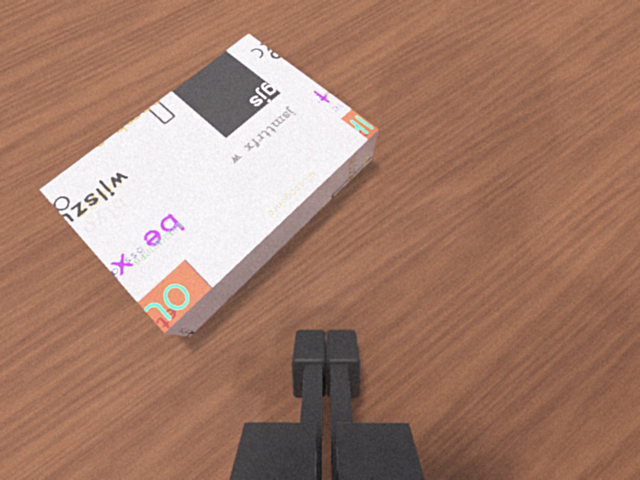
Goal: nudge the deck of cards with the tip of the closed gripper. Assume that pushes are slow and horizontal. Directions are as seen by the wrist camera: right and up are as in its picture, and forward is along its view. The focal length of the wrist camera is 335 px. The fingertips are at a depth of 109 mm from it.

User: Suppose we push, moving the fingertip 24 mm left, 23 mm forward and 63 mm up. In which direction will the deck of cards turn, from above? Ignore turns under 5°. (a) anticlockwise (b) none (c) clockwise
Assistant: a

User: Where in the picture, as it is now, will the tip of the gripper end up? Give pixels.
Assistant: (263, 168)

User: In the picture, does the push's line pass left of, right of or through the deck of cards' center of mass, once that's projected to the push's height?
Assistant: Right of it
